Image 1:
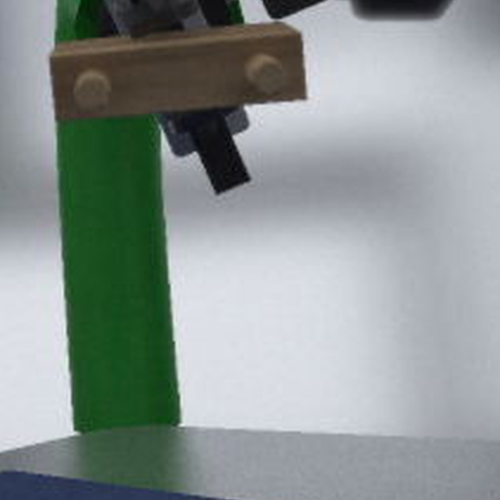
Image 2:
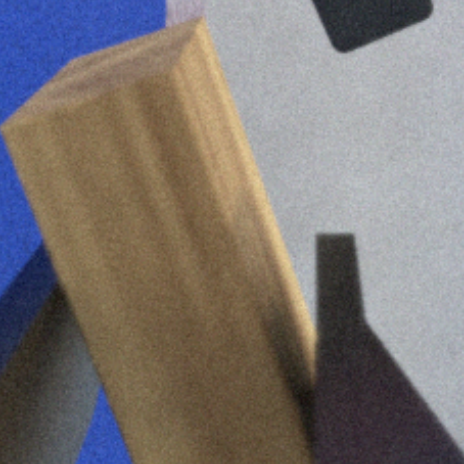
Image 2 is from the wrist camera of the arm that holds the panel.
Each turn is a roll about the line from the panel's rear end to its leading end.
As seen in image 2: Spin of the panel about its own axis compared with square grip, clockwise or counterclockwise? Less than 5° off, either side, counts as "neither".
Counterclockwise

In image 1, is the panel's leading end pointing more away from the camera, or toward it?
Toward
